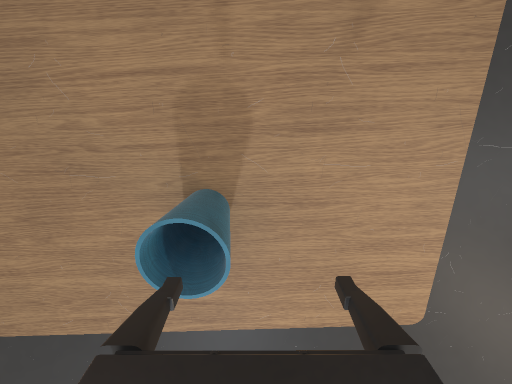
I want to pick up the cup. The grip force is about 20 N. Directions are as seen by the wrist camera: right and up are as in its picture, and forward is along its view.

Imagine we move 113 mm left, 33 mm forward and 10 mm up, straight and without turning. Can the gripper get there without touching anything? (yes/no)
yes

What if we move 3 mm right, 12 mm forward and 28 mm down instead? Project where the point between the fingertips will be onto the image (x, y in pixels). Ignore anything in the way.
(263, 318)

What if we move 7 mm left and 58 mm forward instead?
(249, 256)

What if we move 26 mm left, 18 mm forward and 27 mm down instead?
(219, 312)

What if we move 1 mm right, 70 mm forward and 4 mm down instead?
(259, 256)

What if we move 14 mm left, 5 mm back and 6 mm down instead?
(234, 296)

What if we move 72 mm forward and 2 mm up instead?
(257, 249)

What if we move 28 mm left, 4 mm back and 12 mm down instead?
(211, 304)

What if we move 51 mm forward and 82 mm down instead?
(257, 357)
